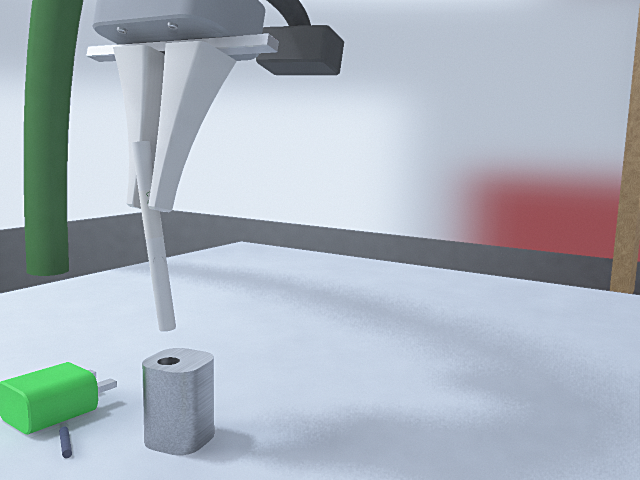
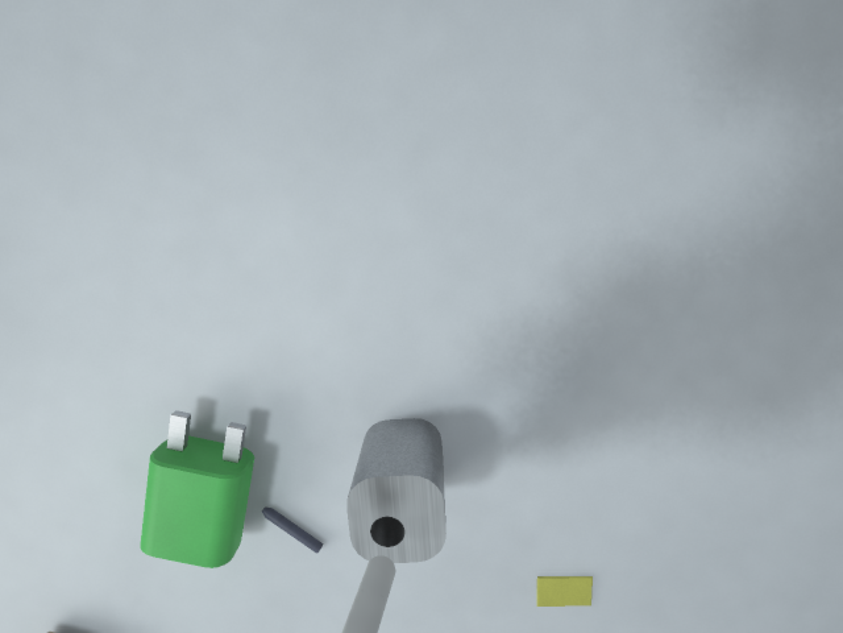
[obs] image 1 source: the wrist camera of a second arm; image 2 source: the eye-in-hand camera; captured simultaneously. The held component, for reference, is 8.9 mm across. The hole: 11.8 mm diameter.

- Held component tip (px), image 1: (167, 329)
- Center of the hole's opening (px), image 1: (168, 361)
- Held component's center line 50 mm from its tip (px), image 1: (154, 235)
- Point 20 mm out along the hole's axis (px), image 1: (167, 324)
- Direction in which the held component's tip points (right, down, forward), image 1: [0.11, 0.99, 0.12]
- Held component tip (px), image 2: (382, 566)
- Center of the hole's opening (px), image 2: (387, 531)
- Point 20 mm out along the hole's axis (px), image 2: (382, 573)
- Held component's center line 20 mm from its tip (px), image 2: (364, 618)
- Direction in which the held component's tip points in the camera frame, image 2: [0.16, -0.24, 0.96]
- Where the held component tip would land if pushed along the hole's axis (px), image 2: (386, 531)
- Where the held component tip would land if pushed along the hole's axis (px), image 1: (168, 360)
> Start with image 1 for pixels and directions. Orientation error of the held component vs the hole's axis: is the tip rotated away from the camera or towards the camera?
Towards
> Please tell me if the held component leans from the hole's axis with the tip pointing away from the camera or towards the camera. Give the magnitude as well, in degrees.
Towards, 5°
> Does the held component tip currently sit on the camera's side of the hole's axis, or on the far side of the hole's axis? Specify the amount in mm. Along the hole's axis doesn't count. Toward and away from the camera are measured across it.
Far side, 0.2 mm
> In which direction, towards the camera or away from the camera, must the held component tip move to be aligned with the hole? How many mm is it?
Towards, 0.2 mm
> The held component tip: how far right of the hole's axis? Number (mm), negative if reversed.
-0.1
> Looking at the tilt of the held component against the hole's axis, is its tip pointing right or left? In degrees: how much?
Right, 7°
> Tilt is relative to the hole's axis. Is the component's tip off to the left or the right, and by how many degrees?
The right, 7°
